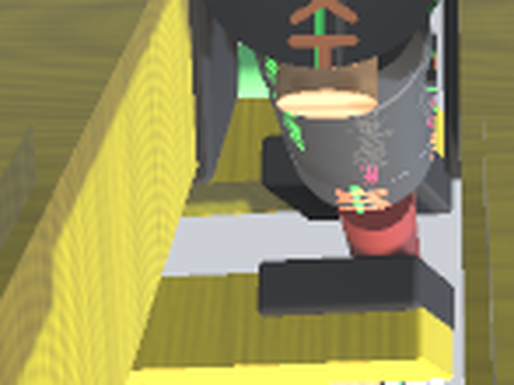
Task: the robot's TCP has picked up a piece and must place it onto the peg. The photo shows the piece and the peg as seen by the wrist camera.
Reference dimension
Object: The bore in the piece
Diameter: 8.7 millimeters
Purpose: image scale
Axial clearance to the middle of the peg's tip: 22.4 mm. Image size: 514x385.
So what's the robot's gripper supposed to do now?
It's lined up and straight, so push it straight on.
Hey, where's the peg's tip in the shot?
(373, 192)
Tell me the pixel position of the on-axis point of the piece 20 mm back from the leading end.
(351, 82)
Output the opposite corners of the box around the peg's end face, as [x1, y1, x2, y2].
[334, 153, 413, 230]
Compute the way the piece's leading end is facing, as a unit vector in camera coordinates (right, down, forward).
[0.01, 0.34, 0.94]
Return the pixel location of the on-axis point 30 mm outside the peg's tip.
(359, 118)
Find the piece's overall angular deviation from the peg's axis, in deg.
0
